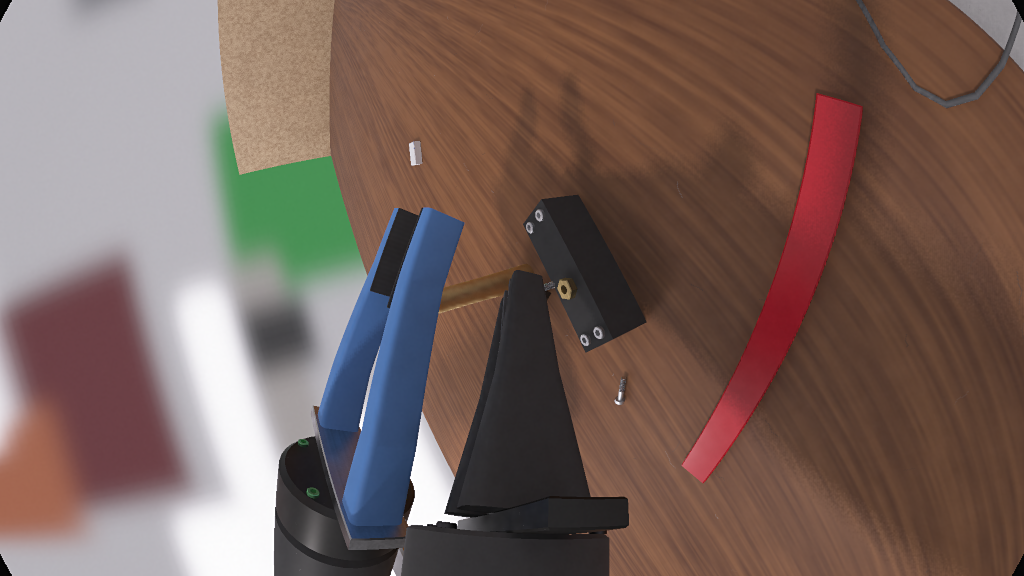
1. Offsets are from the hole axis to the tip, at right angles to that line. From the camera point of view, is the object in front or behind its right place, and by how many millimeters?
In front, 5.4 mm

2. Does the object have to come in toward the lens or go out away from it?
out

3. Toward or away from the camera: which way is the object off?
Toward the camera

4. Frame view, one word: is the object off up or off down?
up

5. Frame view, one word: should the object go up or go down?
down
